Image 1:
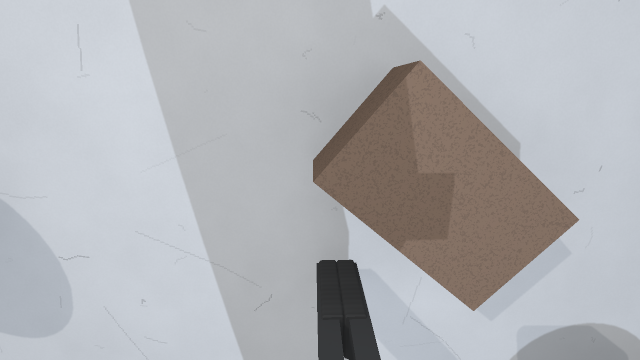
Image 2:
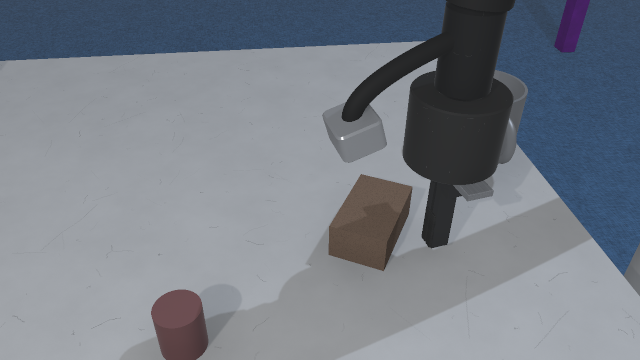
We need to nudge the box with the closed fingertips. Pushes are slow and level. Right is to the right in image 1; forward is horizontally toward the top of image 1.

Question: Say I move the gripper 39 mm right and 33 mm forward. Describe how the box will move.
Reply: It slides, and turns counterclockwise by about 20° (seen from above).
